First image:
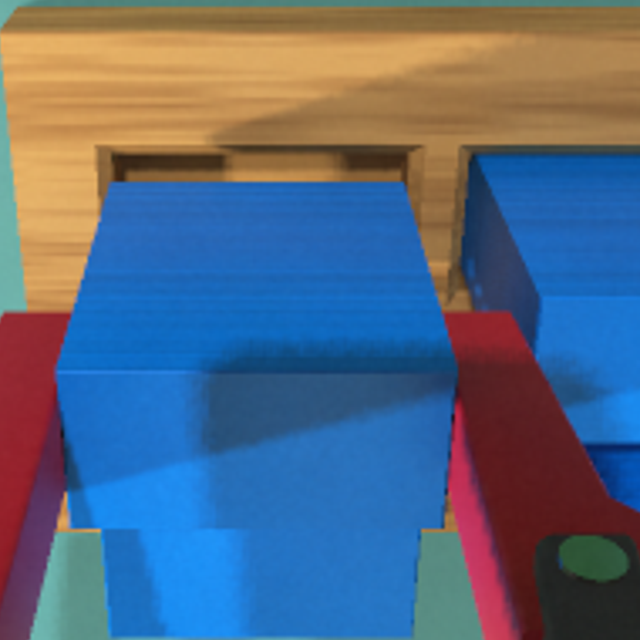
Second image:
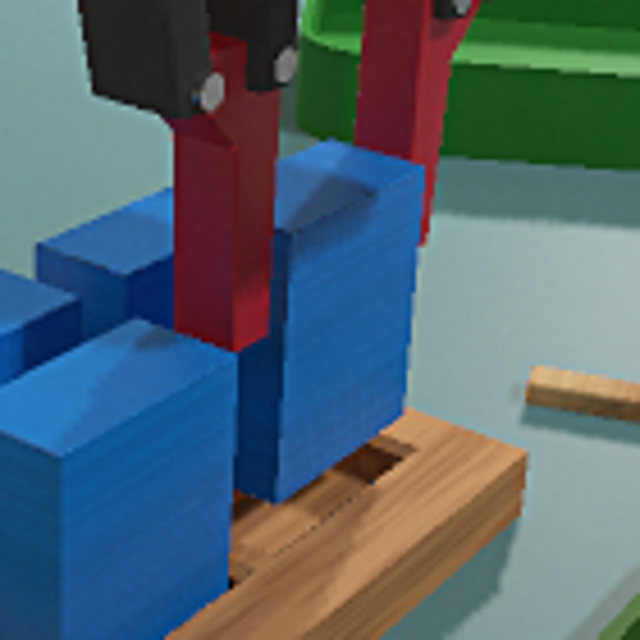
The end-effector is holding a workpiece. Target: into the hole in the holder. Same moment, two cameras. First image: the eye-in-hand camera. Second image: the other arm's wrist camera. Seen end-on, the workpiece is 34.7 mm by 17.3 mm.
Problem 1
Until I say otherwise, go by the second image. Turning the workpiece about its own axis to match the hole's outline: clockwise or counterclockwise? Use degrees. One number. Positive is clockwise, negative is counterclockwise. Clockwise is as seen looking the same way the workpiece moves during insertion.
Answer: 0

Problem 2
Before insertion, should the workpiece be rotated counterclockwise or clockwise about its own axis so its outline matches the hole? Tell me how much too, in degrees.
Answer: 0 deg

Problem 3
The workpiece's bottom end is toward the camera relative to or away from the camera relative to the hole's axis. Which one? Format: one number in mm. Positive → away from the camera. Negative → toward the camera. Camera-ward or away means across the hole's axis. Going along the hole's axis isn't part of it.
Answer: 0

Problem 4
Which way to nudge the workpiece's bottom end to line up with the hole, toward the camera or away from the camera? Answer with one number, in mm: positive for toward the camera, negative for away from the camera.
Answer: 0
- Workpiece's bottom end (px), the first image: (257, 246)
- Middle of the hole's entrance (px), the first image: (260, 230)
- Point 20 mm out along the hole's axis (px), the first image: (260, 307)
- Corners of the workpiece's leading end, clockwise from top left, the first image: (110, 180), (403, 180), (395, 308), (118, 308)
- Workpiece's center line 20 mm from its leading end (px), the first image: (257, 329)
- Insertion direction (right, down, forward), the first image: [0.00, -0.45, 0.89]
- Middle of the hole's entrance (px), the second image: (289, 474)
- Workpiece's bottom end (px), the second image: (295, 441)
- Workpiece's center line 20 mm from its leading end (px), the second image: (302, 322)
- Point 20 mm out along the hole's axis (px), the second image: (296, 357)
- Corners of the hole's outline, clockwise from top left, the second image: (163, 502), (304, 410), (406, 448), (271, 548)
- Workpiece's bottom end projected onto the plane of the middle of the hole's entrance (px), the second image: (293, 474)
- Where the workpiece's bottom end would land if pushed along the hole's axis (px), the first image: (257, 226)
